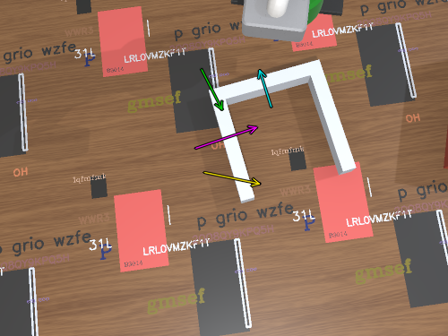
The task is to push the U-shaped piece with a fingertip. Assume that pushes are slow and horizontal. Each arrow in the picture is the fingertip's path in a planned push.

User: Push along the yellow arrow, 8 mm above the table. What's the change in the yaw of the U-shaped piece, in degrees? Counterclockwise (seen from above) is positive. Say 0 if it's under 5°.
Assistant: 16
